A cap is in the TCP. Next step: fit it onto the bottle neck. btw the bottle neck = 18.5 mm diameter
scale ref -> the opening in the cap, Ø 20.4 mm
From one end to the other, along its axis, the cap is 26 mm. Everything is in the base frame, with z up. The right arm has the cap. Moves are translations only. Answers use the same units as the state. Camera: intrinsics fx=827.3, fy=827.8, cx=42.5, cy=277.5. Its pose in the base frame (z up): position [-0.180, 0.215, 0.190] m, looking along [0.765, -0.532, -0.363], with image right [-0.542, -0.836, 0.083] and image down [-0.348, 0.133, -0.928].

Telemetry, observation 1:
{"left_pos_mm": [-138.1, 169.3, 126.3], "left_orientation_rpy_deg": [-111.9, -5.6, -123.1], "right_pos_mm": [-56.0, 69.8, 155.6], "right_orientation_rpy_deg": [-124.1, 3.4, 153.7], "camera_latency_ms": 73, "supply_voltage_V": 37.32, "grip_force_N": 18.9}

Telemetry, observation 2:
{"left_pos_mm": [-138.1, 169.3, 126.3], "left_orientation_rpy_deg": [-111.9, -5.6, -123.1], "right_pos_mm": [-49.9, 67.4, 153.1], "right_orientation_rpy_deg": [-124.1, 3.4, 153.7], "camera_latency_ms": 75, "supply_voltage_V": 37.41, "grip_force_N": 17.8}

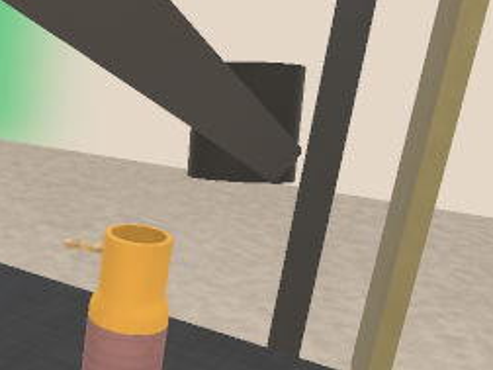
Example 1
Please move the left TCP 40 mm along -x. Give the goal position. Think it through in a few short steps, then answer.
Now at [-138.1, 169.3, 126.3]
Move by [-40.0, 0.0, 0.0]
x: -138.1 - 40.0 = -178.1
y: 169.3 + 0.0 = 169.3
z: 126.3 + 0.0 = 126.3
Answer: [-178.1, 169.3, 126.3]
